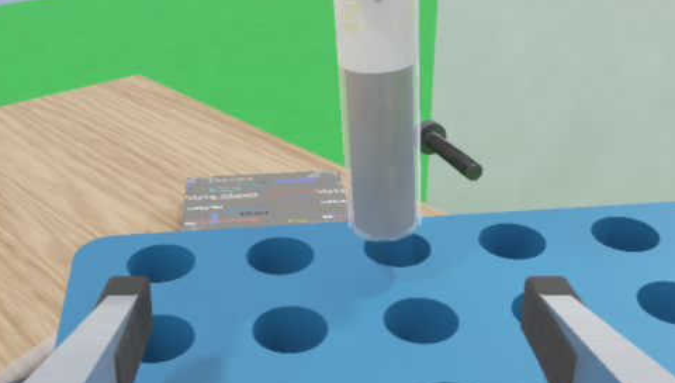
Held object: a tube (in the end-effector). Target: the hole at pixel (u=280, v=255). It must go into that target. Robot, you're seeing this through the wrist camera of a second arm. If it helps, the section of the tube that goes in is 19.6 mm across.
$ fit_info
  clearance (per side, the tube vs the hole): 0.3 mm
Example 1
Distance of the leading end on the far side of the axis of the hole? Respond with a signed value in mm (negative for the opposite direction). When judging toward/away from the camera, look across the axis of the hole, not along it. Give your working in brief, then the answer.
Leading end at [384, 225], hole at [280, 255]
Gap along the axis ≈ 16.8 mm
Pushed straight in, it lands at [382, 275]
Its miss has a component of 19.3 px toward the camera
Scale that way ≈ 1.96 px/mm
Offset = 19.3 / 1.96 = 9.8 mm
Answer: -9.8
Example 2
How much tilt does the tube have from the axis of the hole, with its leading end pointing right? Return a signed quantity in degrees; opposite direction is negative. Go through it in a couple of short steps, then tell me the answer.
Leading end at [384, 225]
50 mm back along its center line: [377, 44]
If it were straight, that would be at [393, 47]
The difference has a component of 15.8 px left
At about 4.17 px/mm, that's 15.8 / 4.17 = 3.8 mm
Its rear end leans asin(3.8 / 50) = 4° that way, so its leading end points right
Answer: +4
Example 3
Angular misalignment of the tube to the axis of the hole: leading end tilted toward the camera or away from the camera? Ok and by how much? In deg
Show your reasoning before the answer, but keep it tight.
If it were straight, the tube would be seen about 58° from end-on
It's seen about 60° from end-on
Its rear end leans 60 - 58 = 2° away from the camera, so its leading end points toward the camera
Answer: Toward, 2 degrees
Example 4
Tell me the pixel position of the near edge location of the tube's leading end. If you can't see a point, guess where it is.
[386, 241]
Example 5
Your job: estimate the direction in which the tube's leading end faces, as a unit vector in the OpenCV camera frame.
[0.09, 0.83, 0.55]
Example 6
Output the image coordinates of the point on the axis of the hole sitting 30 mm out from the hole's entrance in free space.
[277, 164]
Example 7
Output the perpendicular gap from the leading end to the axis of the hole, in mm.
31.1 mm
